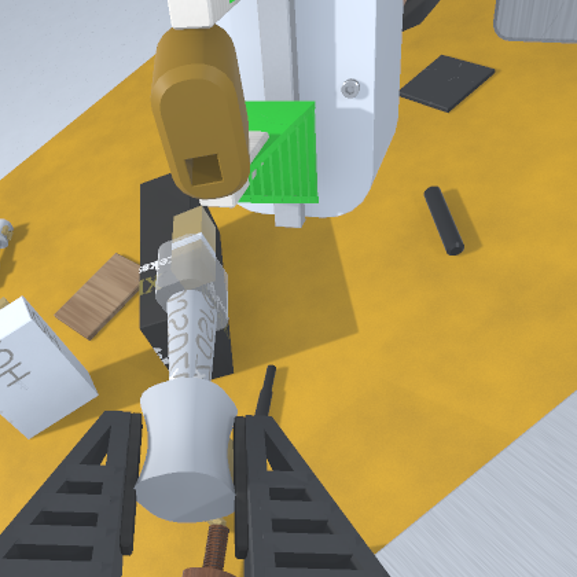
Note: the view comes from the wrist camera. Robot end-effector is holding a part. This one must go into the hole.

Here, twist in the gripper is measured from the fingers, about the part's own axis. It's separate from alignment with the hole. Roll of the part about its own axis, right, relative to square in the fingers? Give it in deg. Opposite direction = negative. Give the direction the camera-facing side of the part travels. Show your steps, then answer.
Across its tip, its midline runs from (181, 226) to (209, 215)
Square in the fingers, that would run from (179, 220) to (210, 221)
So it's rolled about 29° left
Answer: -29

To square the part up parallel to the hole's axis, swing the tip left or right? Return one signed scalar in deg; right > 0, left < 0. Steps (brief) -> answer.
Tip at (195, 221)
50 mm back along its center line: (188, 417)
If it were straight, that would be at (188, 417)
The difference has a component of 0.6 px right
At about 5.9 px/mm, that's 0.6 / 5.9 = 0.1 mm
Its rear end leans asin(0.1 / 50) = 0° that way
Answer: 0

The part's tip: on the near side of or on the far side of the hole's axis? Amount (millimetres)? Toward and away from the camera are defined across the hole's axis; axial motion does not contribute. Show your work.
Tip at (195, 221), hole at (204, 170)
Gap along the axis ≈ 10.5 mm
Pushed straight in, it lands at (196, 190)
Its miss has a component of 19.3 px to the far side
Scale that way ≈ 3.78 px/mm
Offset = 19.3 / 3.78 = 5.1 mm
Answer: far side, 5.1 mm

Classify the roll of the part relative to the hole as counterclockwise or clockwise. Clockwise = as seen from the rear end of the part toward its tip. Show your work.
Across its tip, its midline runs from (181, 226) to (209, 215)
Matched to the hole, that would run from (179, 223) to (210, 218)
So it's rolled about 14° counterclockwise
Answer: counterclockwise
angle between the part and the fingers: 0°
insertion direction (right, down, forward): [0.03, -0.80, 0.60]
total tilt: 0°
